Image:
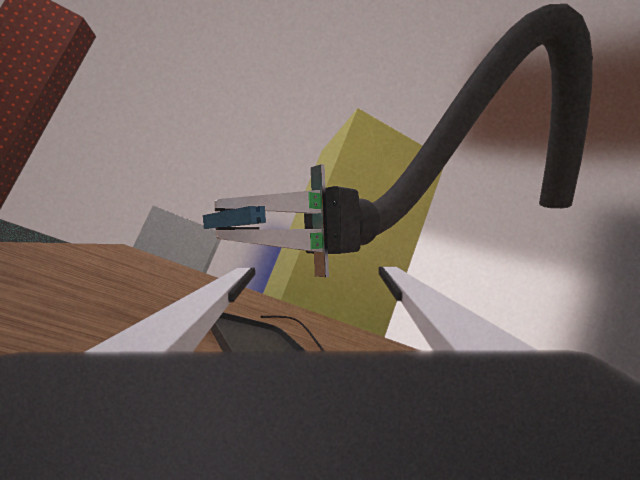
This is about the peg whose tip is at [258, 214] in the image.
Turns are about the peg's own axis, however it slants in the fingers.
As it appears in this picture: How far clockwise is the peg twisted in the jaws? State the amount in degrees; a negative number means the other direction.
-3
